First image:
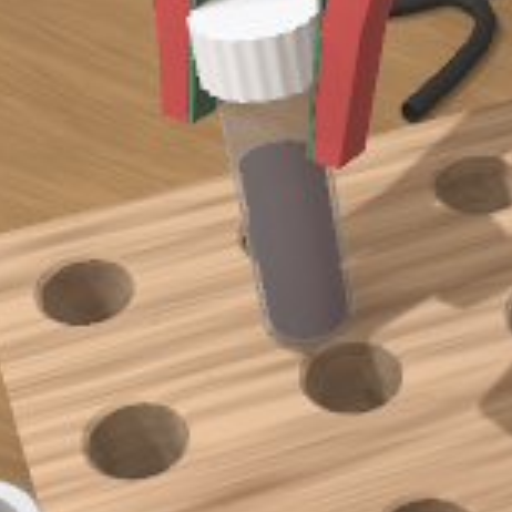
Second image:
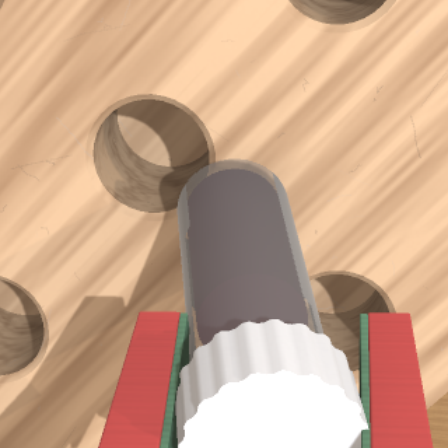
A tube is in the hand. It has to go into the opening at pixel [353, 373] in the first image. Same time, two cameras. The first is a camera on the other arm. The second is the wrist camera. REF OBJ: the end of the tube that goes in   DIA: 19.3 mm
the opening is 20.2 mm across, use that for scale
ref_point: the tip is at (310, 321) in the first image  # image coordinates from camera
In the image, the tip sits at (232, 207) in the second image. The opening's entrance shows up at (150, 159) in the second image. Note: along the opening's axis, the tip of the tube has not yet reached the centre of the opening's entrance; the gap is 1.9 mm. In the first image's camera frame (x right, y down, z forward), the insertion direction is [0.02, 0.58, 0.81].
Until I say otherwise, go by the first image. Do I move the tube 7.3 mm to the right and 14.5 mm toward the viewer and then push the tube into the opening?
No. Swing the tube's rear end 11.3° toward the viewer, pivoting on its tip. Then make that move, and guide it straight in.
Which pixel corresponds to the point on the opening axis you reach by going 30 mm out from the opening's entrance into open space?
(339, 264)
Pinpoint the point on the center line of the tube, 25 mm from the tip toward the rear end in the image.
(290, 215)
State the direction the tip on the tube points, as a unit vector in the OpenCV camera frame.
[0.08, 0.73, 0.68]
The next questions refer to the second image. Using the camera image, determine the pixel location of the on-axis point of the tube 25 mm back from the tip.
(245, 281)
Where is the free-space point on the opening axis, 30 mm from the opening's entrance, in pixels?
(126, 216)
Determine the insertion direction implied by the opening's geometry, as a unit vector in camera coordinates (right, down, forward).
[0.03, -0.43, 0.90]
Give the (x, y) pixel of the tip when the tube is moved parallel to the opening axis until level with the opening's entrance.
(233, 204)
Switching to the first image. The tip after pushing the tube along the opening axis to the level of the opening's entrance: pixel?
(311, 327)
